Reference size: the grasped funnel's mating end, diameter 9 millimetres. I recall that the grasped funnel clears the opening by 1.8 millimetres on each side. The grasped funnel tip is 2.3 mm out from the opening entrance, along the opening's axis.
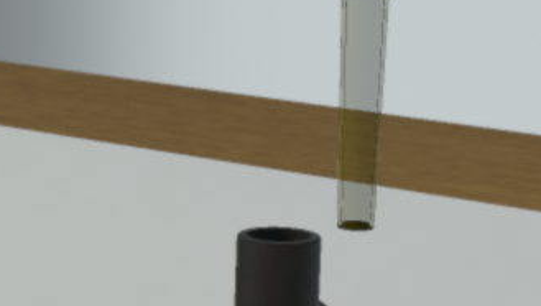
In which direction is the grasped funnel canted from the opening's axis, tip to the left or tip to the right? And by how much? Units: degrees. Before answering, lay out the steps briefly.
Tip at [355, 227]
30 mm back along its center line: [362, 72]
If it were straight, that would be at [362, 72]
The difference has a component of 0.0 px to the left
At about 5.27 px/mm, that's 0.0 / 5.27 = 0.0 mm
Its rear end leans asin(0.0 / 30) = 0° that way
=> 0°
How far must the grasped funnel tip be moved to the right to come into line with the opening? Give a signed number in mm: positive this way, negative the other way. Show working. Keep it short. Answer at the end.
Tip at [355, 227], opening at [279, 234]
Gap along the axis ≈ 2.3 mm
Pushed straight in, it lands at [355, 239]
Its miss has a component of 76.0 px to the right
Scale that way ≈ 5.19 px/mm
Offset = 76.0 / 5.19 = 14.6 mm
=> -14.6
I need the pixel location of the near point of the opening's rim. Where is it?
[278, 241]
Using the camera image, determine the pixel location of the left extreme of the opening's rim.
[246, 233]
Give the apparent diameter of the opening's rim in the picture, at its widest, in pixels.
65 px
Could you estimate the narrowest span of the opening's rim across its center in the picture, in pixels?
13 px
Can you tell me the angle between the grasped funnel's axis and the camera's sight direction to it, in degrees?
78°
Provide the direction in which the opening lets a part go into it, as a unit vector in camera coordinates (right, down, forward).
[-0.04, 0.98, 0.19]
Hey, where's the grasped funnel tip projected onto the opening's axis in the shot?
[279, 223]
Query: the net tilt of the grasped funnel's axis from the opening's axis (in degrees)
0°
